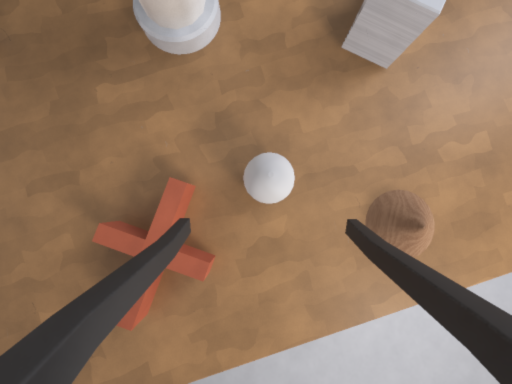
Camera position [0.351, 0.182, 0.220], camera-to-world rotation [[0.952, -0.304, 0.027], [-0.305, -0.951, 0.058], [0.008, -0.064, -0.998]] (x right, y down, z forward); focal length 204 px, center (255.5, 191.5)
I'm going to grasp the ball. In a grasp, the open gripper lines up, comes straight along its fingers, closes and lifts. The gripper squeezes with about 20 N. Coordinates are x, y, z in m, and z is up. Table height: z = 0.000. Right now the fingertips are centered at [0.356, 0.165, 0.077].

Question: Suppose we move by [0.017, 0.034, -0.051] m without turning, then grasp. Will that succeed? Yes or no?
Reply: Yes

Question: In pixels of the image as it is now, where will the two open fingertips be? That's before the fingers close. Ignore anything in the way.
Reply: [213, 180] and [326, 181]

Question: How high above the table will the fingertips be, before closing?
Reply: 0.026 m

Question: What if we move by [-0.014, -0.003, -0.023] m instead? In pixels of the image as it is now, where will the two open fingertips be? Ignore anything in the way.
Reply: [184, 231] and [318, 232]

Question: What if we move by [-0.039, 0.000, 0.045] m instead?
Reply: [79, 261] and [311, 262]
